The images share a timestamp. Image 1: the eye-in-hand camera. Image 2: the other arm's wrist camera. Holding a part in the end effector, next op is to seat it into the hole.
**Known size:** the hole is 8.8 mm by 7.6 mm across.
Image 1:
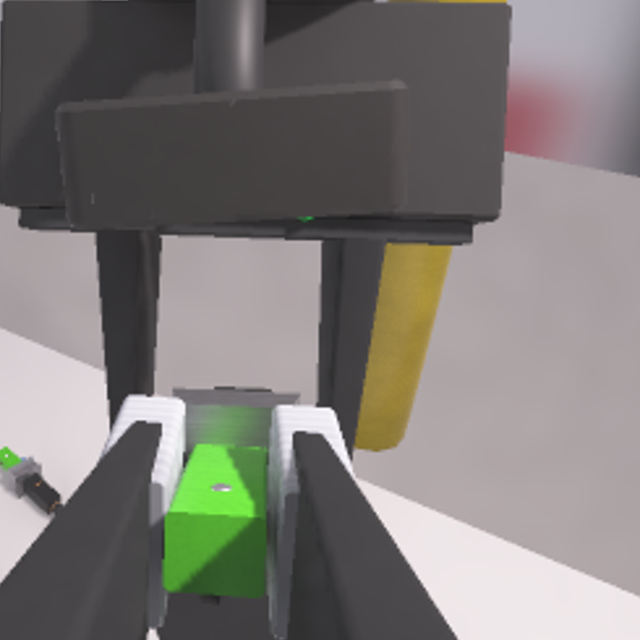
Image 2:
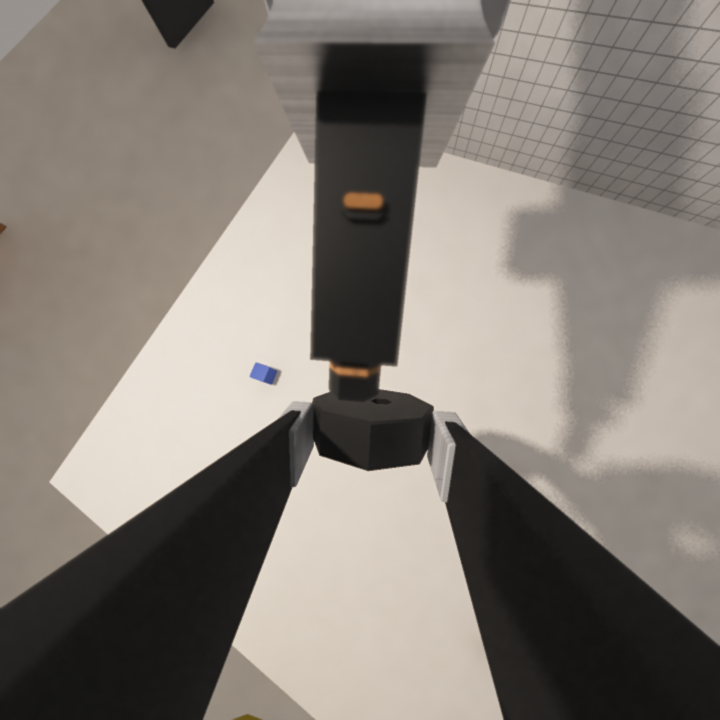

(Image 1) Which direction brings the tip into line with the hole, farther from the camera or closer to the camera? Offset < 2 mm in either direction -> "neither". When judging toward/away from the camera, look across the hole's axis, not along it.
farther
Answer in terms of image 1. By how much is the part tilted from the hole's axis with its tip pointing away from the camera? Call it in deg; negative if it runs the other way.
6
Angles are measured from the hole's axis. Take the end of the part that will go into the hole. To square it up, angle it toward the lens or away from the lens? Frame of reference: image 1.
Toward the lens
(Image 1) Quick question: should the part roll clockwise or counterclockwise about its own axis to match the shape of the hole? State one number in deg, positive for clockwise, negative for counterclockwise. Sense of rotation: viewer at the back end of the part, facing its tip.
1
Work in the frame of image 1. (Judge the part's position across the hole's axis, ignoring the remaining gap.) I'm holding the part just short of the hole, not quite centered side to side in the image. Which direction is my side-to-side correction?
Leftward.
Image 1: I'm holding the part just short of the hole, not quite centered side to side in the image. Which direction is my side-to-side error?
Rightward.
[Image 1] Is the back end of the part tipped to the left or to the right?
left
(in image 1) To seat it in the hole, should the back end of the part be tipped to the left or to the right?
right
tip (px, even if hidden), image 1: [243, 404]
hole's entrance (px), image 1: [210, 590]
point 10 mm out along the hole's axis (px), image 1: [208, 614]
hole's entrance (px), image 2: [381, 401]
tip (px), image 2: [353, 393]
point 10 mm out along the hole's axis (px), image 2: [382, 376]
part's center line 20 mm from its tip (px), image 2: [361, 266]
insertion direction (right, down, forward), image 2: [-0.04, 0.99, 0.13]
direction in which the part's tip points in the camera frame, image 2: [-0.06, 0.97, 0.24]
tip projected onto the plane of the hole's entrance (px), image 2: [348, 488]
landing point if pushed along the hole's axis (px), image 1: [245, 382]
